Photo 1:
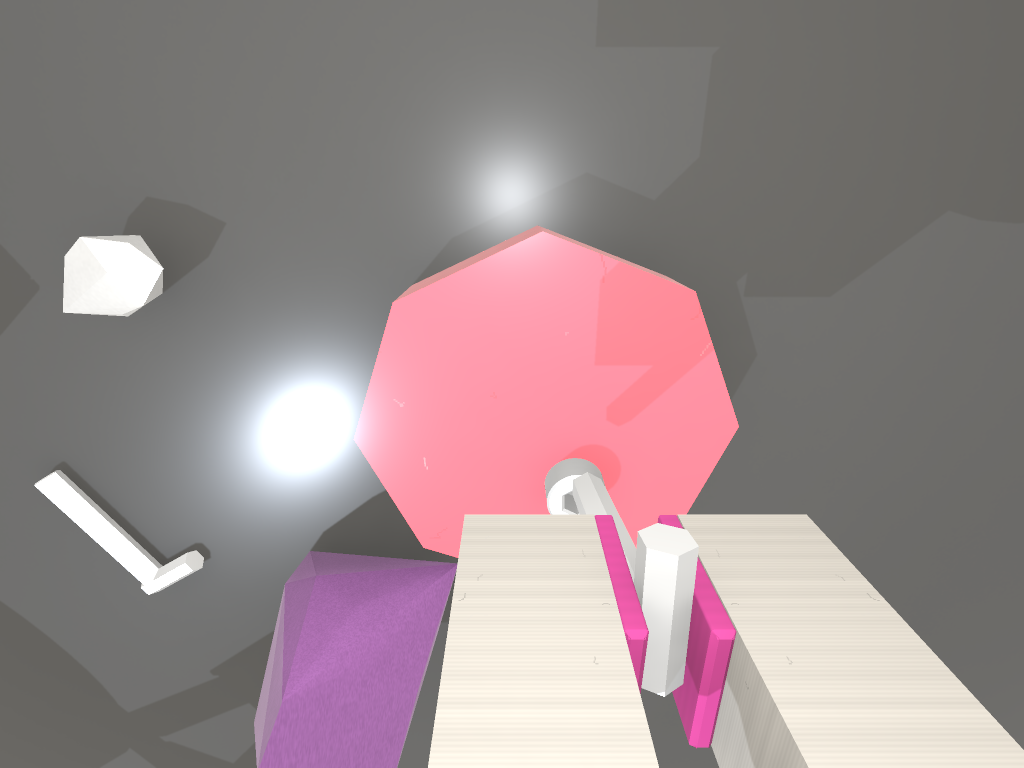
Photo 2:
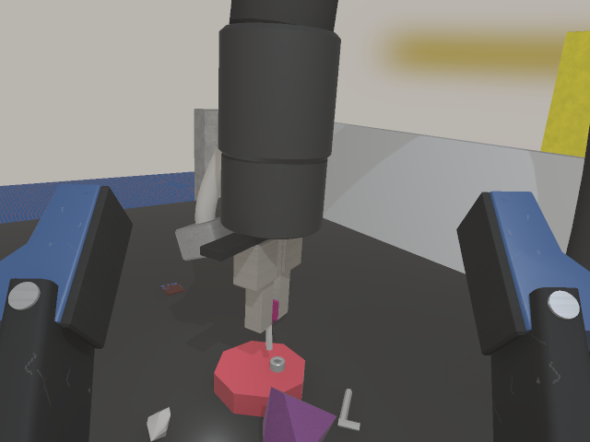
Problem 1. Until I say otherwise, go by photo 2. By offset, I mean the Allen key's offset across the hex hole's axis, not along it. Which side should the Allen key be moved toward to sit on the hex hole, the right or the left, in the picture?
right
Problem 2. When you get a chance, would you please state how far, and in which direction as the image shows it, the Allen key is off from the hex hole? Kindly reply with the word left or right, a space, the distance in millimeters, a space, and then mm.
left 6.5 mm
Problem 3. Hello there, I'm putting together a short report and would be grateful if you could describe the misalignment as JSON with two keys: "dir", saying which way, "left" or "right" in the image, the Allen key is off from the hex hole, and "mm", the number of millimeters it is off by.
{"dir": "left", "mm": 6.5}
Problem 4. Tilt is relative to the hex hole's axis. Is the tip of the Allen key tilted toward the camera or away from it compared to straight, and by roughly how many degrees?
Toward the camera, 5.5°
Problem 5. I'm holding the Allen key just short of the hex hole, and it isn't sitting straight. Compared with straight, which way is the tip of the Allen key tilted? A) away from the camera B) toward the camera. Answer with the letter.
B
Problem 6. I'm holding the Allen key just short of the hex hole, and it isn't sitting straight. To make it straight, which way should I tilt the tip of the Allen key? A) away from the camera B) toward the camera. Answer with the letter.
A
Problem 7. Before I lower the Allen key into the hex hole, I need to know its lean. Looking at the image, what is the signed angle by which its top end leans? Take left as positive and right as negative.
3.7°
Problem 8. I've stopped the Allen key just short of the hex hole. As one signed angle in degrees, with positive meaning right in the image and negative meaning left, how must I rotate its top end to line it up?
3.7°
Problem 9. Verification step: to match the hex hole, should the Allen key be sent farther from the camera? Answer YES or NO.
NO
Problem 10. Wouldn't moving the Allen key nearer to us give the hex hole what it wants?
Yes
